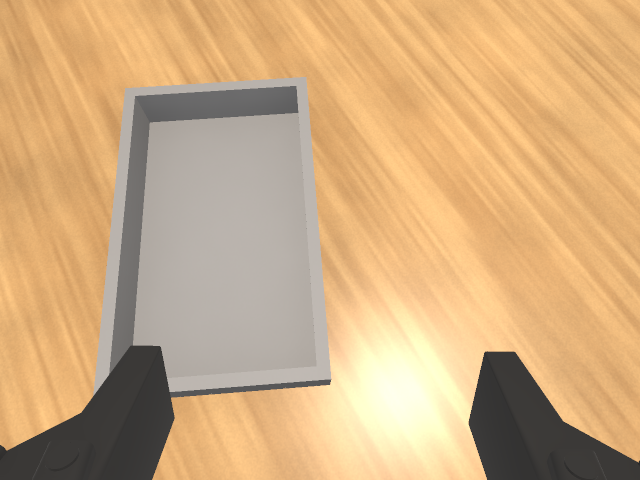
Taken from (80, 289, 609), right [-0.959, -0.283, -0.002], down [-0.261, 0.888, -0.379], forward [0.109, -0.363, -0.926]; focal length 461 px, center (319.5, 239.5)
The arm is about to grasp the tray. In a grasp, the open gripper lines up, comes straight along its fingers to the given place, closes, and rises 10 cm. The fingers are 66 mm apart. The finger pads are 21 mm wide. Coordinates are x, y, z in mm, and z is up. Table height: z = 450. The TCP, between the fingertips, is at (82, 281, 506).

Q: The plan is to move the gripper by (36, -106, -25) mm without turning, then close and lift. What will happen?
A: The fingers miss it, and close on air.
